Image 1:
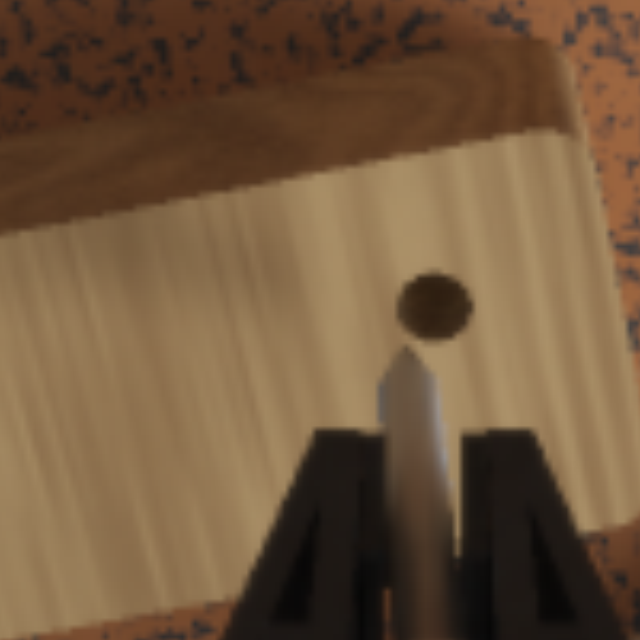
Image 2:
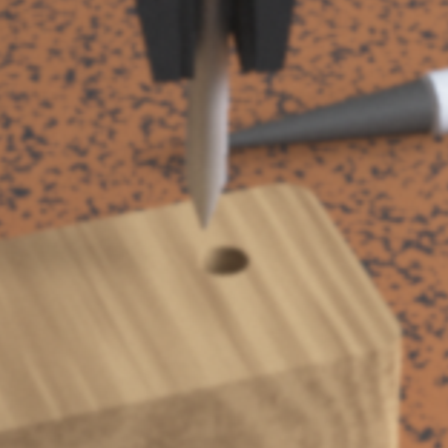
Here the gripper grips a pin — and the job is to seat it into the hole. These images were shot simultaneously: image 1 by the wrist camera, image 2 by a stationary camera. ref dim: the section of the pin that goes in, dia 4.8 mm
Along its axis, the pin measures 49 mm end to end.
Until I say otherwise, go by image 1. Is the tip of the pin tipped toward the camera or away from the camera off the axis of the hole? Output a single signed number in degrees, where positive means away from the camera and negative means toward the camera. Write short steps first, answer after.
If it were straight, the pin would be seen about 26° from end-on
It's seen about 27° from end-on
Its tail end leans 27 - 26 = 1° away from the camera, so its tip points toward the camera
Answer: -1
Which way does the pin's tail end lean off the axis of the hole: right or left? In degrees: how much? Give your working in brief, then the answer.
Tip at (405, 348)
30 mm back along its center line: (422, 552)
If it were straight, that would be at (410, 546)
The difference has a component of 11.5 px right
At about 14.76 px/mm, that's 11.5 / 14.76 = 0.8 mm
Its tail end leans asin(0.8 / 30) = 2° that way, so its tip points left
Answer: Right, 2°
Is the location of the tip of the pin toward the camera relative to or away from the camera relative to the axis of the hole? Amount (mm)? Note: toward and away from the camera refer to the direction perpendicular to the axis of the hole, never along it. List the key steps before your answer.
Image 1: tip at (405, 348), hole at (434, 307)
Image 2: tip at (203, 228), hole at (223, 261)
Let g be the gap along the axis, d the offset away from image 1's camera, and s the offset to the right in image 1
s ≈ -2.5 mm
In image 1 it looks 3.0 mm out along the axis: 0.43 g + 0.9 d + 0.01 s = 3.0
In image 2 it looks 3.9 mm out along the axis: 0.82 g - 0.57 d + 0.1 s = 3.9
Solving: g = 5.6 mm, d = 0.7 mm
Answer: Away, 0.7 mm
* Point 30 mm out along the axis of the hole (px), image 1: (444, 494)
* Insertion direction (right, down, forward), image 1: [0.00, -0.31, 0.95]
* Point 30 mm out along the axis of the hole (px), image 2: (222, 49)
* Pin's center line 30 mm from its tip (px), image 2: (209, 14)
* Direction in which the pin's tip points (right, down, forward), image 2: [0.04, 0.78, 0.63]
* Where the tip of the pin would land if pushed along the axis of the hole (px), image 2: (203, 266)
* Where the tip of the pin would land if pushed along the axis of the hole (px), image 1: (404, 317)
